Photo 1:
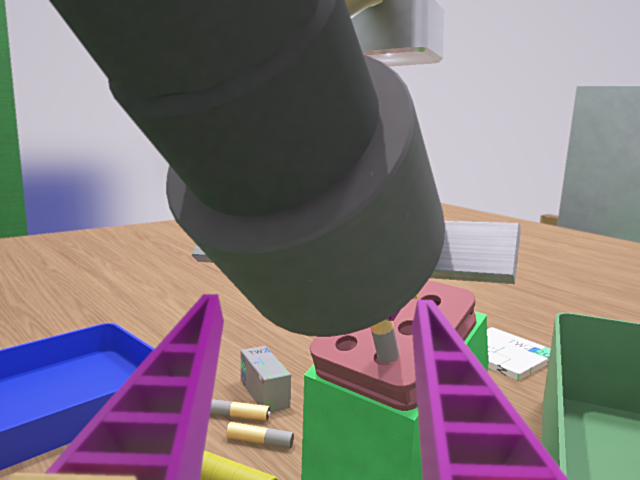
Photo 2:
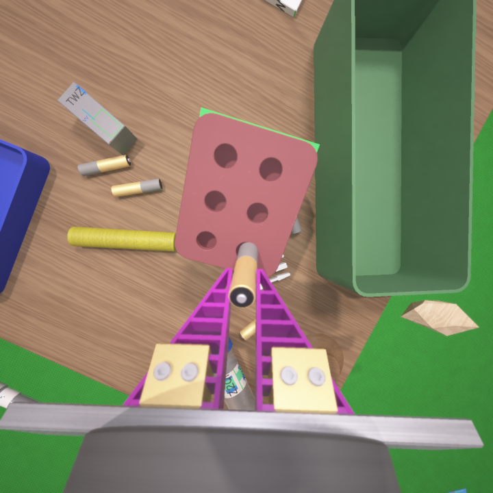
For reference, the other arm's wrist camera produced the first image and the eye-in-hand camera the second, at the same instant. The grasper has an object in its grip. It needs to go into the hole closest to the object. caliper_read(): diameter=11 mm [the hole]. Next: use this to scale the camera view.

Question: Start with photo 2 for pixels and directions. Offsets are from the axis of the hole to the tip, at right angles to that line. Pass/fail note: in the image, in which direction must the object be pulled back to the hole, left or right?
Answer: Left
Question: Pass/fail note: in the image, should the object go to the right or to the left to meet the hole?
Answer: To the left
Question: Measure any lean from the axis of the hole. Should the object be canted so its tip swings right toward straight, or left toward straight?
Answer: Left
